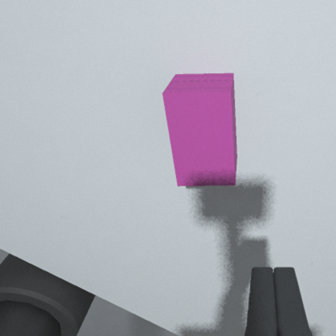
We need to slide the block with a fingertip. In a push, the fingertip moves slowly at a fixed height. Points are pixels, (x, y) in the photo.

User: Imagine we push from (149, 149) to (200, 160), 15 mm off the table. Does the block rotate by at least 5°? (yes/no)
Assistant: yes
